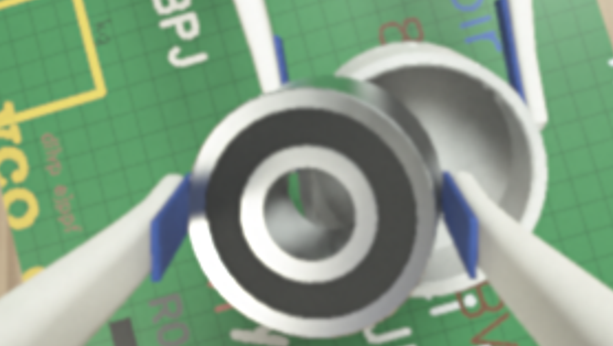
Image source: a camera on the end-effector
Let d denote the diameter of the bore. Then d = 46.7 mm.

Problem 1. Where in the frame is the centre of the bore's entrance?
[422, 176]
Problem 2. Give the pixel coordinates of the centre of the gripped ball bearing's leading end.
[330, 187]
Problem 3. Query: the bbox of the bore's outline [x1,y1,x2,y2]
[311, 66, 533, 283]
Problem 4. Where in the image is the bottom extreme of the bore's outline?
[421, 283]
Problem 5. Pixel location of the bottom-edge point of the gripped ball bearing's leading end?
[330, 296]
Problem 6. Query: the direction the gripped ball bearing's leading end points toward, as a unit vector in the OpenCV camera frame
[0.18, -0.09, 0.98]
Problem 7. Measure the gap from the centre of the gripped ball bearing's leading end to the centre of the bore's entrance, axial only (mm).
6
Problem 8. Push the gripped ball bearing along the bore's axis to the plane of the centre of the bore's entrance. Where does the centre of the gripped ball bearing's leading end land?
[330, 180]
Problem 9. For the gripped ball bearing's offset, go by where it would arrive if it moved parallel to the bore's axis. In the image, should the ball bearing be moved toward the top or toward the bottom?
Top
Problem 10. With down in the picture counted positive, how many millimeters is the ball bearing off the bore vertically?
1 mm
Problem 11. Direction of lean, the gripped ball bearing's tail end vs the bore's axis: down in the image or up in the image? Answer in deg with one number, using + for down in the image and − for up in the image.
0
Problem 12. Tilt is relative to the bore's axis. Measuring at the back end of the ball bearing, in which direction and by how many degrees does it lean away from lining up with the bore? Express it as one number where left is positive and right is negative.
+11°
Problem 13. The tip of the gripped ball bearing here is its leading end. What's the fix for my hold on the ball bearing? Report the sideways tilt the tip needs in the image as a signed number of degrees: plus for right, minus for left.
-11°
